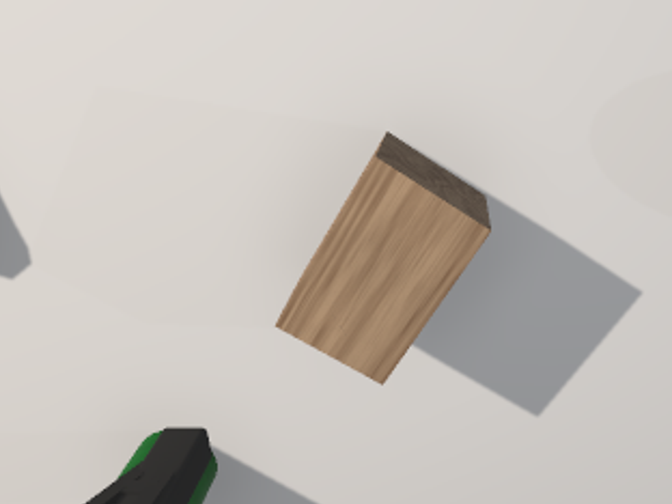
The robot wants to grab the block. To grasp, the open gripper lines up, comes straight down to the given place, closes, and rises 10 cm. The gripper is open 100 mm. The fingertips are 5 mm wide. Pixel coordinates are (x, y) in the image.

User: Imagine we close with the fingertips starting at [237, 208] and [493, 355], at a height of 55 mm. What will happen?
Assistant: The fingers miss it, and close on air.
